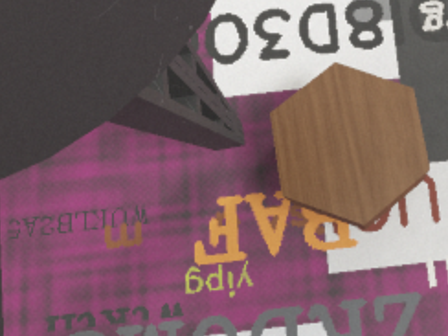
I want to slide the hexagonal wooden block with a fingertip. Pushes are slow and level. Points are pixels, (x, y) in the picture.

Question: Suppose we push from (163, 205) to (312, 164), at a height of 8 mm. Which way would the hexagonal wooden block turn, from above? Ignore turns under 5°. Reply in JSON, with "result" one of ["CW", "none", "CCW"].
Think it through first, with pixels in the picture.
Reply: In the picture, it goes mostly right.
The center of mass is at (350, 149).
The push's line passes through the center of mass.
Pushing right, through the center of mass, slides it with almost no turn.
Answer: {"result": "none"}
